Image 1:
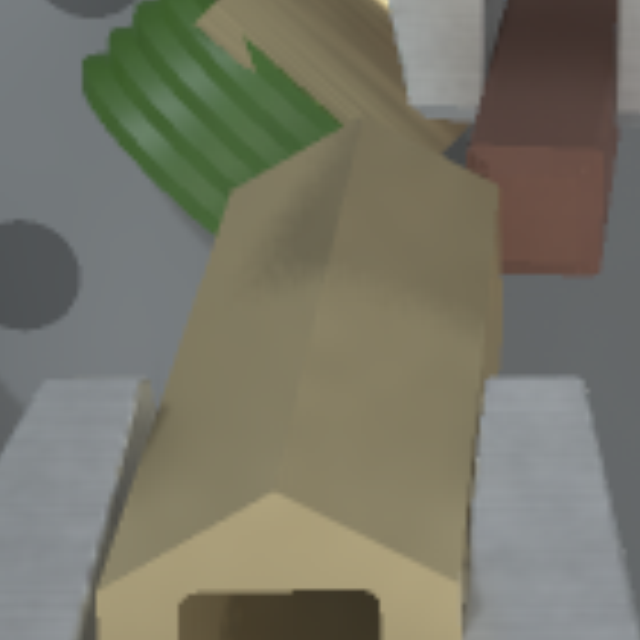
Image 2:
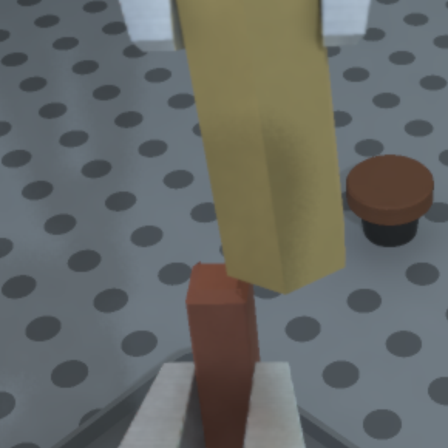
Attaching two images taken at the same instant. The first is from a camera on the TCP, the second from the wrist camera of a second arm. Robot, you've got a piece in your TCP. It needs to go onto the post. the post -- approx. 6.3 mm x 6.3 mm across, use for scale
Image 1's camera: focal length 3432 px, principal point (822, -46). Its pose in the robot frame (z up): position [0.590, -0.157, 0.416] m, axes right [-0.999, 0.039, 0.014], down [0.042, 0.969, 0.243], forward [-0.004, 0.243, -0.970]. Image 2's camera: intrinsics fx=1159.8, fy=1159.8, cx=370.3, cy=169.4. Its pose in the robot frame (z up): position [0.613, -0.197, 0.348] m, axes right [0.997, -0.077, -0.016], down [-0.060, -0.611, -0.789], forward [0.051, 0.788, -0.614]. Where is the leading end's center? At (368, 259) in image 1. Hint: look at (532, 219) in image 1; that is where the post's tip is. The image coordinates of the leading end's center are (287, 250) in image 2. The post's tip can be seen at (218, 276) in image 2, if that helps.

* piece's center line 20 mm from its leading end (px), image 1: (334, 427)
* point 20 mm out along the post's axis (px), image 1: (497, 398)
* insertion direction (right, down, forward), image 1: [-0.01, -0.29, 0.96]
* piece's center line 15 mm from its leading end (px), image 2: (271, 134)
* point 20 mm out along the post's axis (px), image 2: (199, 114)
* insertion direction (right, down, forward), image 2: [0.01, 0.82, 0.57]
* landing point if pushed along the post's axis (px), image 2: (288, 267)
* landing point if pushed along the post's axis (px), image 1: (374, 241)

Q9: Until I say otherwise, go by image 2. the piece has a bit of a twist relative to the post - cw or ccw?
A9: ccw

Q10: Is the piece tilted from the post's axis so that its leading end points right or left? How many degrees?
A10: 3° right

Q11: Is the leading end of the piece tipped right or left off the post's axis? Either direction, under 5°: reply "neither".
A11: neither

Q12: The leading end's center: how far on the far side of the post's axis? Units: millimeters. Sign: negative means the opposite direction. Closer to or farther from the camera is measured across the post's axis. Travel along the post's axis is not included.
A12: 0.3

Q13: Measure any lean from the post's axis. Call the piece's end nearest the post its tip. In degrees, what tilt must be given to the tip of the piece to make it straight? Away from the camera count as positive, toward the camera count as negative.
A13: -2°

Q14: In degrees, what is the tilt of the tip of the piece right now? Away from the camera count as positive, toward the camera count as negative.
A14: +2°

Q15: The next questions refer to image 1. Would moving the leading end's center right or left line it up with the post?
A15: right

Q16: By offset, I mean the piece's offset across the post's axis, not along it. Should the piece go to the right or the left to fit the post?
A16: It should go to the right.

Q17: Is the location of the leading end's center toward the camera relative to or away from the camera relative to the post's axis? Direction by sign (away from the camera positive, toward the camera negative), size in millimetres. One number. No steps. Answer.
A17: 2.9

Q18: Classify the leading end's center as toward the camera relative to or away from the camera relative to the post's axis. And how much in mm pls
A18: 2.9 mm away
